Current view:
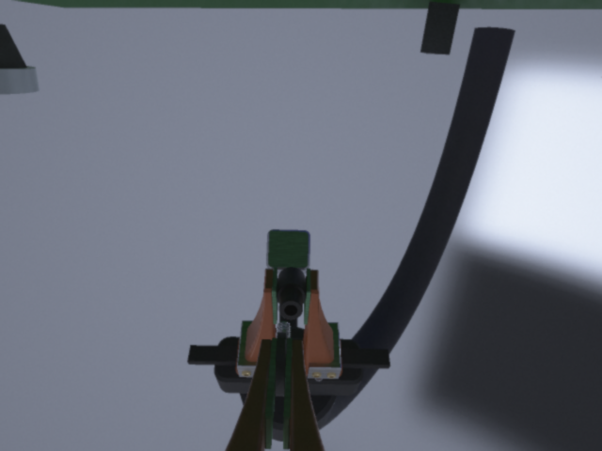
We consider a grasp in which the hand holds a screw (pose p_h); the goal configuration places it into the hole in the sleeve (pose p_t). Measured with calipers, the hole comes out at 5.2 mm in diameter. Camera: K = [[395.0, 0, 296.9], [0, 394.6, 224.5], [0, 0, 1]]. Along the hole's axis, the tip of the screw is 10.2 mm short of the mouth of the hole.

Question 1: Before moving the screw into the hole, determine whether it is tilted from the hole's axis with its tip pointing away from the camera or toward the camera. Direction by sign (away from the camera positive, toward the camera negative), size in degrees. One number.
0
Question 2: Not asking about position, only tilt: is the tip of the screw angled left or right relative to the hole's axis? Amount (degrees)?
0°
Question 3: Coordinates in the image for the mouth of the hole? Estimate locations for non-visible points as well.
(290, 310)
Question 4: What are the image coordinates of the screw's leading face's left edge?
(276, 326)
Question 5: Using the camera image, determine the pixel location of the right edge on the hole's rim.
(297, 310)
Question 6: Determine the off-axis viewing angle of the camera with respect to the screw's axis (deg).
37°
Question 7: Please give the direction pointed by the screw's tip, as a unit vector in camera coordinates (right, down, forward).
[0.00, -0.39, 0.92]
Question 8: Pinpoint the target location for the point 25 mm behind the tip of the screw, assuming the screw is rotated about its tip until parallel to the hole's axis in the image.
(281, 377)
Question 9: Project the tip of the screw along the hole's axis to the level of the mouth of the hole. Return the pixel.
(284, 310)
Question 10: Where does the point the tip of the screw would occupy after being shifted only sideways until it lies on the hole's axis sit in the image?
(290, 326)
